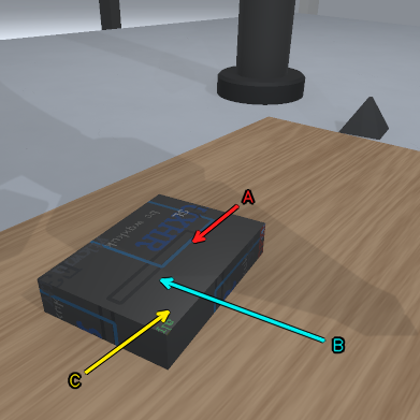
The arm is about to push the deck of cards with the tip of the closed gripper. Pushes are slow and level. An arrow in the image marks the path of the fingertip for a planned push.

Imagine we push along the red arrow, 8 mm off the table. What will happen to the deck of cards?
It slides along with almost no turn.
